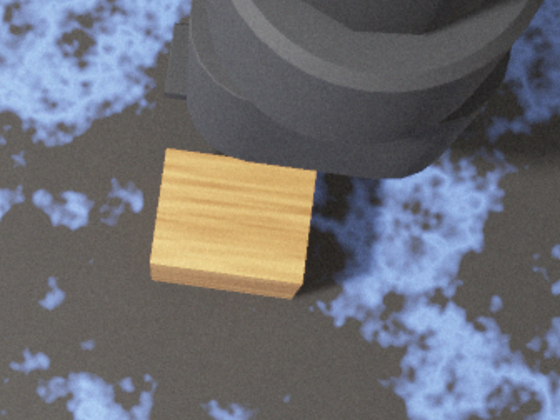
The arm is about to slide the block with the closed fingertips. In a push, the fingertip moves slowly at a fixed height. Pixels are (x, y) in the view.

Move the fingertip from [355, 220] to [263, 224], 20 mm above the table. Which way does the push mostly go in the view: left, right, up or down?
left

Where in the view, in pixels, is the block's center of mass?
[231, 226]

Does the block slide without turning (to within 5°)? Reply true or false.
true
